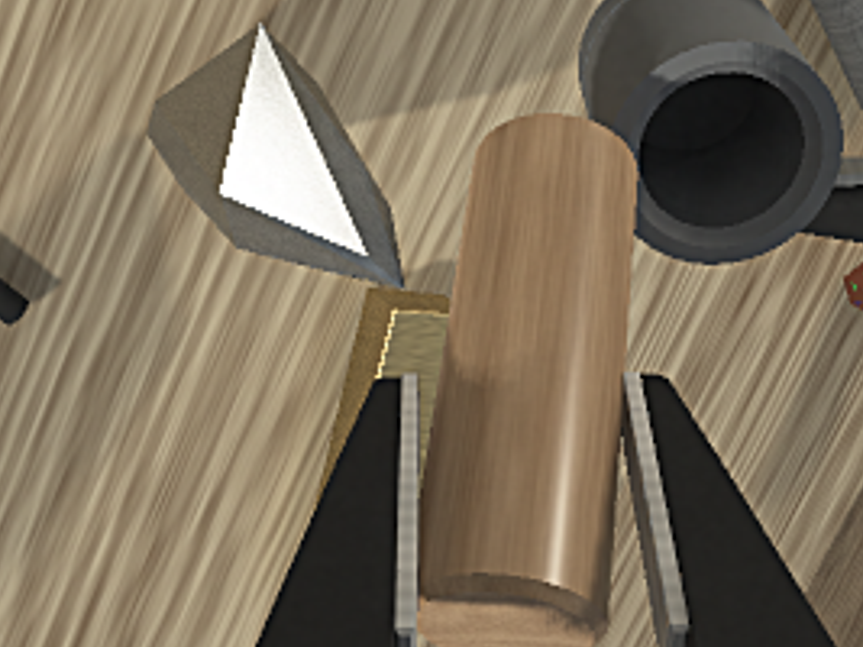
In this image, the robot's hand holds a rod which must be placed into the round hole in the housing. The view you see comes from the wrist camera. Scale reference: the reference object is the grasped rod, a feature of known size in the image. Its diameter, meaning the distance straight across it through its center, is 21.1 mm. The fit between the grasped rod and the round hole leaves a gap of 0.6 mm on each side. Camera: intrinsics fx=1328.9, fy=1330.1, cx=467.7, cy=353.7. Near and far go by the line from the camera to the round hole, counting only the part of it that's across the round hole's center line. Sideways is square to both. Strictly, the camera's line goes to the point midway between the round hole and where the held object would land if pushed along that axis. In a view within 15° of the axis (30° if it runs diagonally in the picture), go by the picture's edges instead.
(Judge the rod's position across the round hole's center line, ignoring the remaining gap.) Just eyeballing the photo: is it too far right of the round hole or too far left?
It's too far left.
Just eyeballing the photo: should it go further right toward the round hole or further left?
It should go further right.
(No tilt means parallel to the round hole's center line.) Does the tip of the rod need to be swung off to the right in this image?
No.
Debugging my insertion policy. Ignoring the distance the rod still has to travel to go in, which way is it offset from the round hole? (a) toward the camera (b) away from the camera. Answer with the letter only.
a
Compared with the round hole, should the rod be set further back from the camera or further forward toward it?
Further back
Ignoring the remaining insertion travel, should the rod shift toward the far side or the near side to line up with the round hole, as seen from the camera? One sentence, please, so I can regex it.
It should shift toward the far side.
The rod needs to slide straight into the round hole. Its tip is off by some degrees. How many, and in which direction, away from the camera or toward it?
21 degrees, toward the camera.
